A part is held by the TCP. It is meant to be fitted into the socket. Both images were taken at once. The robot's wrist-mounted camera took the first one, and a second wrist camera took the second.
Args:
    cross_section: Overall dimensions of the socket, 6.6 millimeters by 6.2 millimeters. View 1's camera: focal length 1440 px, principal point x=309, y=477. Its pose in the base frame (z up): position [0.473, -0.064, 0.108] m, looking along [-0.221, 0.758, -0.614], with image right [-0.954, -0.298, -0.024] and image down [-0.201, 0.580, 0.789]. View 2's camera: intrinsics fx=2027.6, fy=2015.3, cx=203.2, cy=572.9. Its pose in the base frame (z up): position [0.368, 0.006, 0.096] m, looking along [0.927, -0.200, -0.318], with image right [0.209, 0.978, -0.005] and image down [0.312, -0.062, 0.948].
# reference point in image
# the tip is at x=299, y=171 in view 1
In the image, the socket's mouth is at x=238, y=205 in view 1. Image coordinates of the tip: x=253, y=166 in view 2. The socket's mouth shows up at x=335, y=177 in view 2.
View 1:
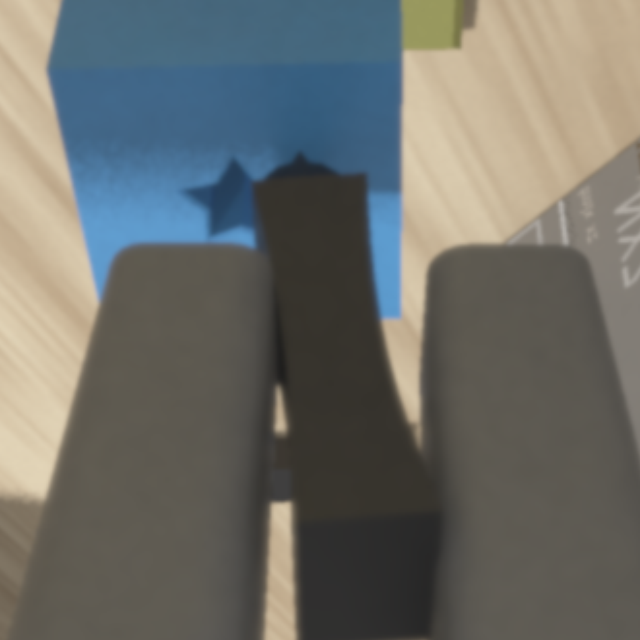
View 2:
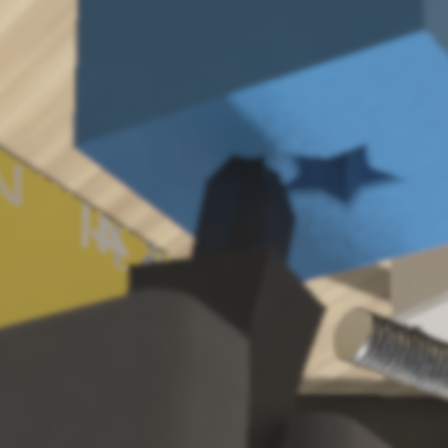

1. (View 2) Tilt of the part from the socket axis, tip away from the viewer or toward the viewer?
away

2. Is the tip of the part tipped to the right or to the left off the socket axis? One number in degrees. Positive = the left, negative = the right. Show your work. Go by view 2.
Tip at x=253, y=166
10 mm back along its center line: x=217, y=336
If it were straight, that would be at x=253, y=342
The difference has a component of 35.5 px to the left
At about 19.99 px/mm, that's 35.5 / 19.99 = 1.8 mm
Its rear end leans asin(1.8 / 10) = 10° that way, so its tip points to the right
=> -10

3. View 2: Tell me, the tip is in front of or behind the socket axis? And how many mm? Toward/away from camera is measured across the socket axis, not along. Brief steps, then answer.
View 2: tip at x=253, y=166, socket at x=335, y=177
View 1: tip at x=299, y=171, socket at x=238, y=205
Let g be the gap along the axis, d the offset away from view 2's camera, and s the offset to the right in view 2
s ≈ -4.3 mm
In view 2 it looks -0.7 mm out along the axis: 0.87 g + 0.49 d + 0.01 s = -0.7
In view 1 it looks 3.4 mm across the axis (right is positive): -0.93 d - 0.36 s = 3.4
Solving: g = 0.4 mm, d = -2.0 mm
=> 2.0 mm in front

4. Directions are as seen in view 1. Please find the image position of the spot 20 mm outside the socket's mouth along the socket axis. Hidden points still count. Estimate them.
x=217, y=466

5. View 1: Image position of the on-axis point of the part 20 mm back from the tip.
x=335, y=395

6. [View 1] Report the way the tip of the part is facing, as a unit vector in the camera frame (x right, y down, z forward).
[-0.09, -0.69, 0.72]

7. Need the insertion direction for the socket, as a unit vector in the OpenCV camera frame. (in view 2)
[0.01, -0.95, 0.32]

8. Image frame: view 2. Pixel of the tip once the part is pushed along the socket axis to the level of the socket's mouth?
x=252, y=160

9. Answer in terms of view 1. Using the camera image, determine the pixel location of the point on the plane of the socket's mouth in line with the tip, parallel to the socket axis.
x=299, y=167
